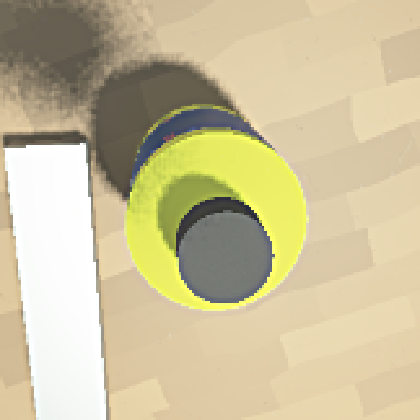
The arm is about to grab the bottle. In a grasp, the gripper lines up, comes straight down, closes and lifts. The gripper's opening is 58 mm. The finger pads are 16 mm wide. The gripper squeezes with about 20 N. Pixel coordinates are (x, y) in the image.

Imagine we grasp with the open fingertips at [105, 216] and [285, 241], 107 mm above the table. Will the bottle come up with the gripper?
Yes
